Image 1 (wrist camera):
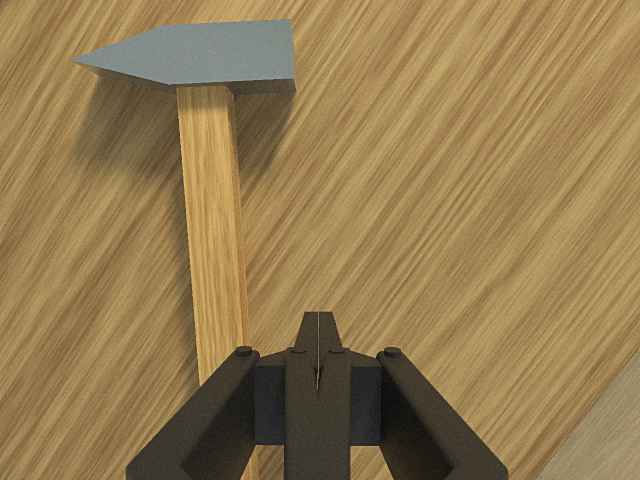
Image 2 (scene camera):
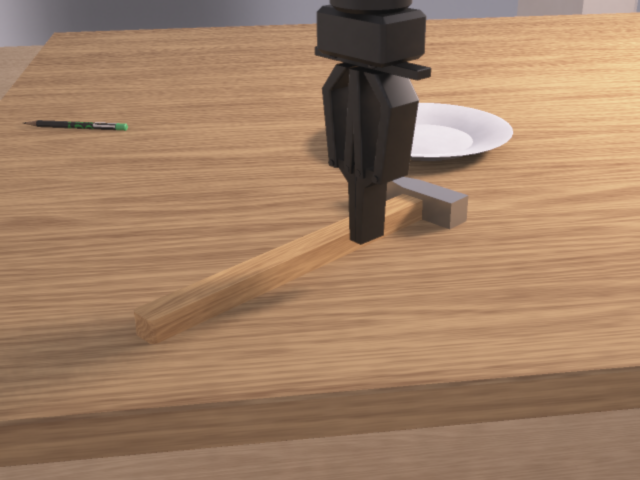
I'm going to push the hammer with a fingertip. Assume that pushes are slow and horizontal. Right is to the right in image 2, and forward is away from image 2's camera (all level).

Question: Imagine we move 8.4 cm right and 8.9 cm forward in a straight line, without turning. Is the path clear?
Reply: Yes
